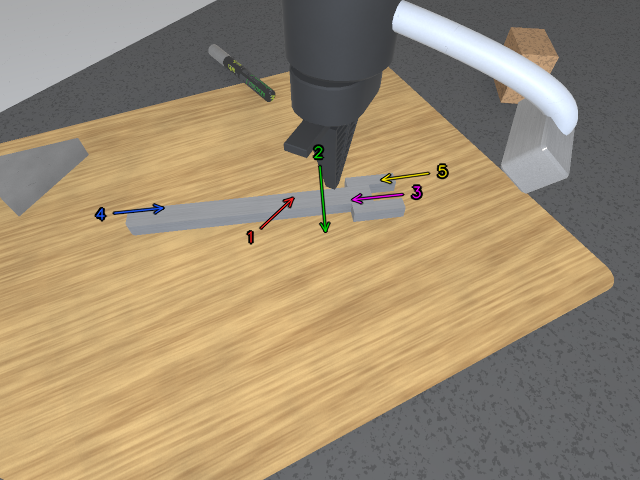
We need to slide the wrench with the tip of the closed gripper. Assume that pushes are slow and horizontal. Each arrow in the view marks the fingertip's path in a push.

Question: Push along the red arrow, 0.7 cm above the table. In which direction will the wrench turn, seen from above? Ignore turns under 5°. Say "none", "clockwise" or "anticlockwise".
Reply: none
